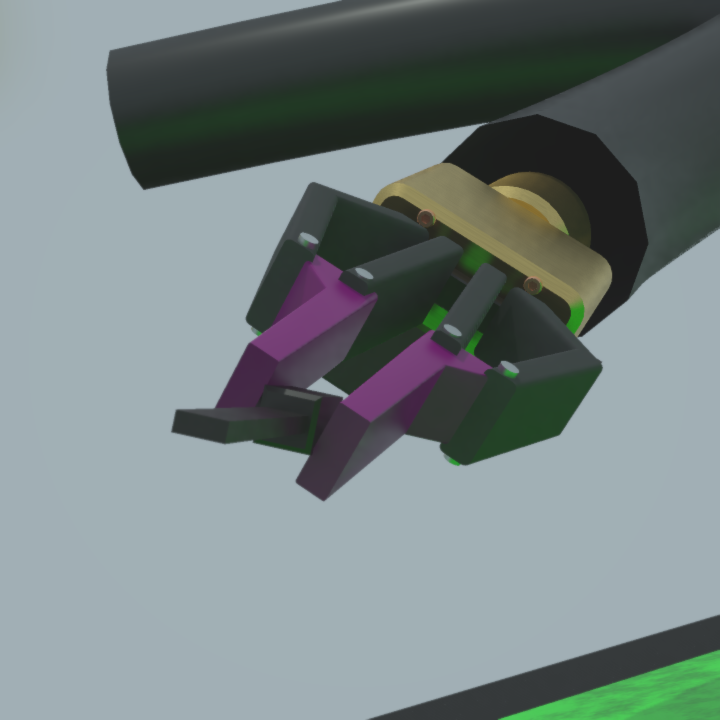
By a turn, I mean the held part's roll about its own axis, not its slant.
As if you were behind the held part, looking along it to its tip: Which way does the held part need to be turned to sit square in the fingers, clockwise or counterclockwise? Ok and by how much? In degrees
Counterclockwise, 21°

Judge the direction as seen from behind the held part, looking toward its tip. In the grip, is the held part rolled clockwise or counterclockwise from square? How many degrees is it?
Clockwise, 21°
